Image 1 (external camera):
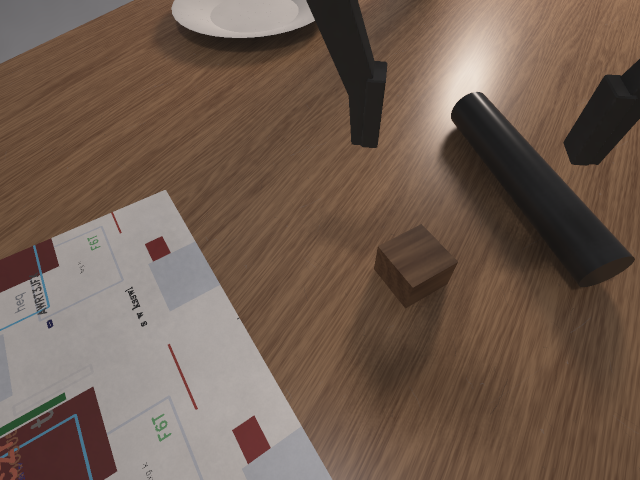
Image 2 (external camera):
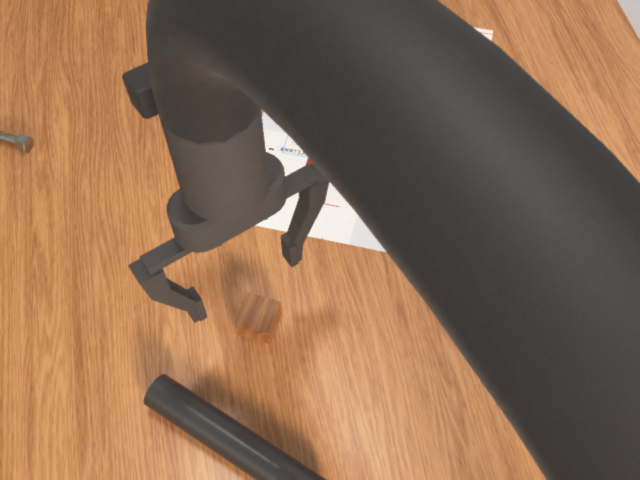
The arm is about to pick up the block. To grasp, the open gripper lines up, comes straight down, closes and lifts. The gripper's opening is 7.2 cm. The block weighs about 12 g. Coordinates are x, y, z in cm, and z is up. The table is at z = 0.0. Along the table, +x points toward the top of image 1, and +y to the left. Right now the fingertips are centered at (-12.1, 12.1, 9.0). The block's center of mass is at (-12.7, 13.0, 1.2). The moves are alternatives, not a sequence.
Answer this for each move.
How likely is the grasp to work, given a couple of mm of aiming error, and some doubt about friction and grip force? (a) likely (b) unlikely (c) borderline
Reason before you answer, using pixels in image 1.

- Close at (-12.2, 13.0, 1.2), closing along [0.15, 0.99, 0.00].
Open fingertips: (348, 251) and (479, 266)
Their height above the table: 1.2 cm
Way in: clear.
The fingers overlap it by 1.1 cm from their tips.
Width at the pads: 4.1 cm
Once gripped, the pads press on it about 10° from head-on.
Weight: about 12 g
Center of mass: (413, 265), 0.4 cm horizontally from the middle of where it's gripped
The pads can hold that.
Answer: a

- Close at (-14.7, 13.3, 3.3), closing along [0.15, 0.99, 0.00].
Open fingertips: (346, 267) and (499, 285)
Their height above the table: 3.3 cm
Way in: clear.
Between the pads: nothing. They close 1.0 cm short of it.
Answer: b

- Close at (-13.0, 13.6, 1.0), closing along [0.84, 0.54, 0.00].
Open fingertips: (365, 229) and (450, 322)
Their height above the table: 1.0 cm
Way in: clear.
The fingers overlap it by 1.3 cm from their tips.
Width at the pads: 3.0 cm
Once gripped, the pads press on it head-on.
Weight: about 12 g
Center of mass: (413, 265), 0.6 cm horizontally from the middle of where it's gripped
The pads can hold that.
Answer: a

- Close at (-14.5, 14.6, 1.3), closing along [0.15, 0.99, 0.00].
Open fingertips: (321, 285) and (460, 302)
Their height above the table: 1.3 cm
Way in: clear.
The fingers overlap it by 1.0 cm from their tips.
They only catch its edge, so the first finger pushes it aside.
Answer: b

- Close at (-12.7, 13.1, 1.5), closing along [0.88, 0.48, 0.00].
Open fingertips: (377, 217) and (458, 314)
Their height above the table: 1.5 cm
Way in: clear.
The fingers overlap it by 0.8 cm from their tips.
Width at the pads: 2.9 cm
Once gripped, the pads press on it head-on.
Weight: about 12 g
Center of mass: (413, 265), 0.1 cm horizontally from the middle of where it's gripped
The pads can hold that.
Answer: a

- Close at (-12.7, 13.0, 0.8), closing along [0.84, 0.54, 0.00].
Open fingertips: (373, 227) and (458, 319)
Their height above the table: 0.8 cm
Way in: clear.
The fingers overlap it by 1.5 cm from their tips.
Width at the pads: 2.9 cm
Once gripped, the pads press on it head-on.
Weight: about 12 g
Center of mass: (413, 265), 0.0 cm horizontally from the middle of where it's gripped
The pads can hold that.
Answer: a

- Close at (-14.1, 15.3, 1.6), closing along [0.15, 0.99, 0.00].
Open fingertips: (307, 276) and (445, 293)
Their height above the table: 1.6 cm
Way in: clear.
The fingers overlap it by 0.7 cm from their tips.
They only catch its edge, so the first finger pushes it aside.
Answer: b

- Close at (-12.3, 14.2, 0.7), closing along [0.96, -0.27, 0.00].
Open fingertips: (379, 321) and (400, 218)
Their height above the table: 0.7 cm
Way in: clear.
The fingers overlap it by 1.6 cm from their tips.
They meet a corner or a slope.
That's too steep for friction to hold.
Answer: b
